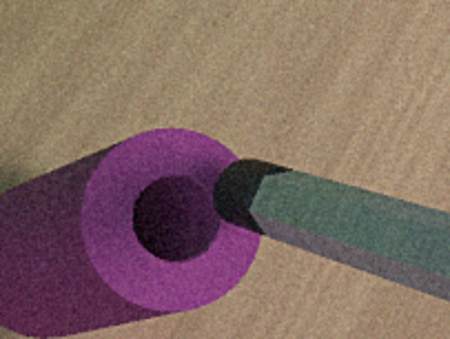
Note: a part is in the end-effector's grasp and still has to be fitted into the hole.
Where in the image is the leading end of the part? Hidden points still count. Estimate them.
(241, 190)

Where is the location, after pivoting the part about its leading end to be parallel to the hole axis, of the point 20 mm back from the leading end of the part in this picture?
(342, 157)

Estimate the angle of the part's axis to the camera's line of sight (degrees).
30

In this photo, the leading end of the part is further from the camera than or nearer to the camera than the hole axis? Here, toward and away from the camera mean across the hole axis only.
further

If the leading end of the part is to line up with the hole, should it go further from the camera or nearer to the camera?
nearer

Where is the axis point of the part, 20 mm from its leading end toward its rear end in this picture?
(343, 222)

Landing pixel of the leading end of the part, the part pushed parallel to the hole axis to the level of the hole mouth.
(236, 191)

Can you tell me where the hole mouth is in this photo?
(176, 218)

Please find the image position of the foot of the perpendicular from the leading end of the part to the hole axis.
(181, 216)

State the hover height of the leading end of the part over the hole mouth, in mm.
1.0

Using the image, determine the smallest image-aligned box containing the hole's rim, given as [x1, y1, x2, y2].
[133, 176, 217, 260]

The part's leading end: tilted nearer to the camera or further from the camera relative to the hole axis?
further

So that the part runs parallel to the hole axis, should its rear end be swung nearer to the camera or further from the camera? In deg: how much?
4° further

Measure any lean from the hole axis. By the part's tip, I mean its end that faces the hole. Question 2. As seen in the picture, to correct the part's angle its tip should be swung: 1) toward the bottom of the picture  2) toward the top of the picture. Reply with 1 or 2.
1

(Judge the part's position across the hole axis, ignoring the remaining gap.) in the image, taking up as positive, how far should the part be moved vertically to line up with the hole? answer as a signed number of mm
-0.7 mm

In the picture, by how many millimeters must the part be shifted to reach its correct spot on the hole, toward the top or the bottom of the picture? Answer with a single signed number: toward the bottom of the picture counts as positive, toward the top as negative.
+0.7 mm
